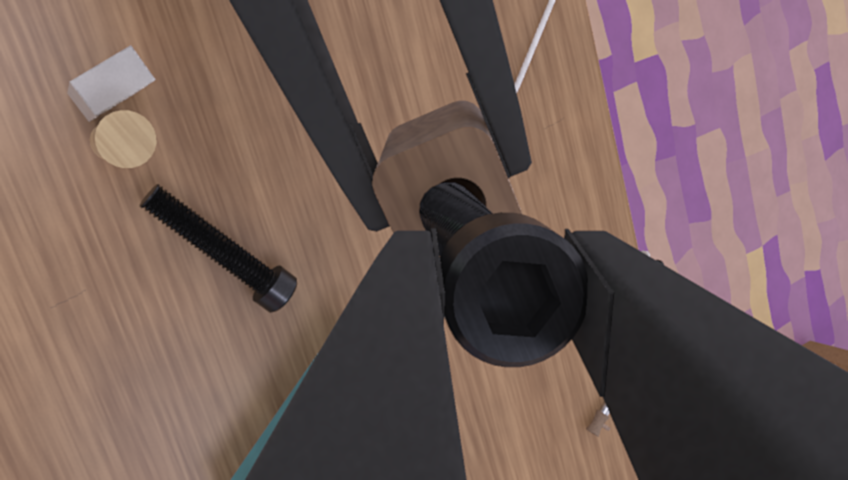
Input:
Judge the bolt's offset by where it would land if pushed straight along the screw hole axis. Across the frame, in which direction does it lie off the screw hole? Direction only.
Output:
left

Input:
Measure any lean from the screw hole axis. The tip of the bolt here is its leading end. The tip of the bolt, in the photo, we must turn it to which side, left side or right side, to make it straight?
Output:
right

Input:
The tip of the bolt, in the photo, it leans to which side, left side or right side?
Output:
left

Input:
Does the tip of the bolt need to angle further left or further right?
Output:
Further right

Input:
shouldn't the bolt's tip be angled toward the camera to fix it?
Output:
yes
